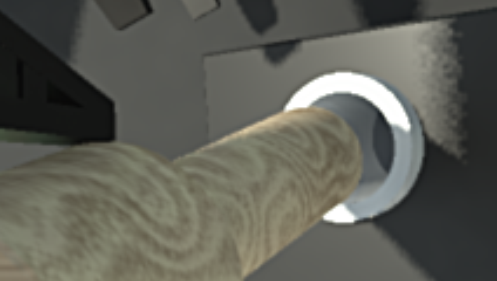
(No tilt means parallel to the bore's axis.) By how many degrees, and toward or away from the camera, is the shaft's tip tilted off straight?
9 degrees, away from the camera.
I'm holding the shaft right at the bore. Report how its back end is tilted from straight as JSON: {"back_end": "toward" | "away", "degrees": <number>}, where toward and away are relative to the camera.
{"back_end": "toward", "degrees": 9}
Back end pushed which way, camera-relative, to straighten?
Away from the camera.
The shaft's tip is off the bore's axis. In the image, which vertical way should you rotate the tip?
Down
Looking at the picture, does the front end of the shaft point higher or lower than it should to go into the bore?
higher
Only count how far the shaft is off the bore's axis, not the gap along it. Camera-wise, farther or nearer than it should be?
Nearer
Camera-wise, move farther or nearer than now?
Farther
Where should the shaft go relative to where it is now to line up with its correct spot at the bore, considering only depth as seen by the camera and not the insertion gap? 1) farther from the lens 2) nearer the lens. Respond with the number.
1
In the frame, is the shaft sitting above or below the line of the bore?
Below
